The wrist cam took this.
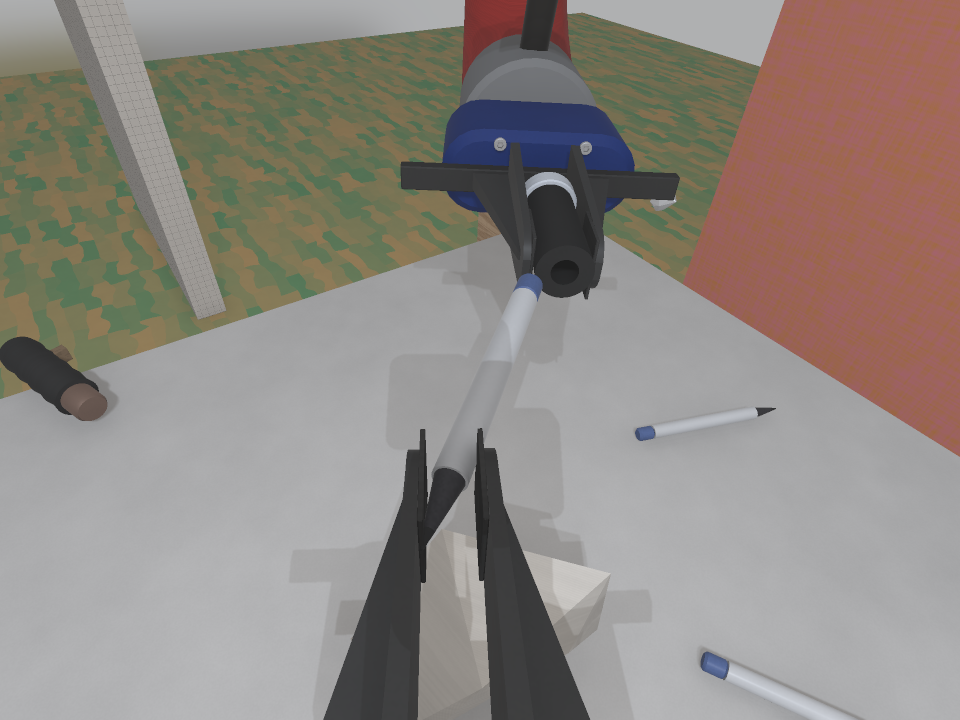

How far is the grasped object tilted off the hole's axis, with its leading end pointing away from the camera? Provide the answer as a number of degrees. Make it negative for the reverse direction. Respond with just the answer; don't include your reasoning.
5.0
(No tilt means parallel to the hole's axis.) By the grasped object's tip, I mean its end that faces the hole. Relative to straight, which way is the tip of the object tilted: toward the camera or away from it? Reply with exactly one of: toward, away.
away
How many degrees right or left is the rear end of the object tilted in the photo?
16.1° left.
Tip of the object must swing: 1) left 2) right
1
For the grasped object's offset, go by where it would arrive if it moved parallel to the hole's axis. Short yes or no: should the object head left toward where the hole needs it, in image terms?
No
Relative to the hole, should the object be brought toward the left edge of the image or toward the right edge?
It should be brought toward the right edge.
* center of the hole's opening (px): (564,272)
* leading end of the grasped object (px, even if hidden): (530,283)
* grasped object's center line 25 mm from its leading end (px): (511,330)
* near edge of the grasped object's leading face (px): (529,274)
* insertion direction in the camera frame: [-0.01, -0.64, 0.77]
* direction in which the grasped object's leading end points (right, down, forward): [0.28, -0.61, 0.75]
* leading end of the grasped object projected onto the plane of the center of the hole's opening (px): (530,280)
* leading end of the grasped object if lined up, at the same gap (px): (565,275)
